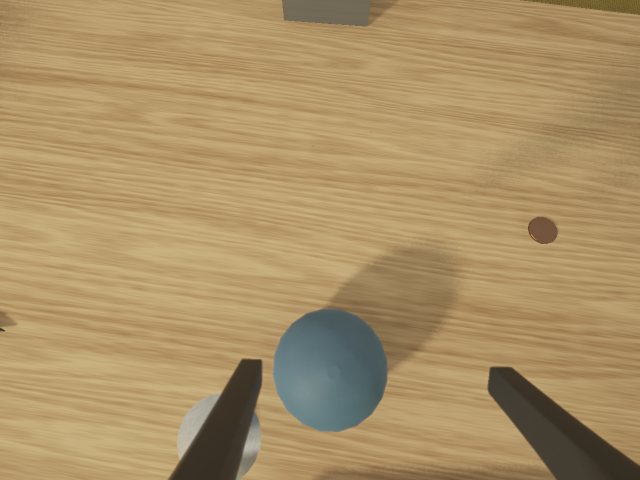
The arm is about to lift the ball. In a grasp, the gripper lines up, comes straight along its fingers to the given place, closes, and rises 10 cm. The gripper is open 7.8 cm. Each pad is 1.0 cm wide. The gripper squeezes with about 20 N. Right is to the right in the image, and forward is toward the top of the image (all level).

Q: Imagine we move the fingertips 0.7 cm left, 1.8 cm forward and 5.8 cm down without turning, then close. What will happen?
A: It slips out as the fingers close.

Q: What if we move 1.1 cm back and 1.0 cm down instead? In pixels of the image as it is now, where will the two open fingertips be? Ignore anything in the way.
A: [265, 401] and [478, 407]

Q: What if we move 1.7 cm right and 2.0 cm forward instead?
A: [312, 310] and [526, 317]

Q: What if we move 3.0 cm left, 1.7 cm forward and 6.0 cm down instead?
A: [225, 325] and [371, 330]

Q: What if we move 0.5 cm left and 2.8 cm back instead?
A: [241, 464] and [484, 471]

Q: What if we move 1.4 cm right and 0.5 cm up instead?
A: [302, 372] and [537, 379]

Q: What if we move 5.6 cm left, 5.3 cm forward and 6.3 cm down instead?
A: [185, 261] and [322, 265]

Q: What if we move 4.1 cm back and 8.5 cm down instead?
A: [281, 435] and [421, 439]
